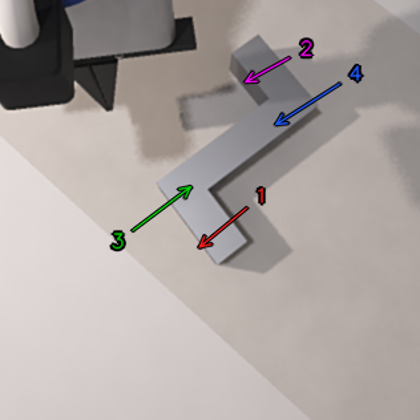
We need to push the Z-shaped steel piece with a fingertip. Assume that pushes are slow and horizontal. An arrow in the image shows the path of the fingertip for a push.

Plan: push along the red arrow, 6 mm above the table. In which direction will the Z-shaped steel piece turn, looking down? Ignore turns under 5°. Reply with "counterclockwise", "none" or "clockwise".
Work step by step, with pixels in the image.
The push goes from (246, 208) to (199, 246).
In the image, it goes mostly left.
The center of mass is at (237, 148).
The push's line passes below the center of mass.
Pushing left, below the center of mass, turns it clockwise.
Answer: clockwise
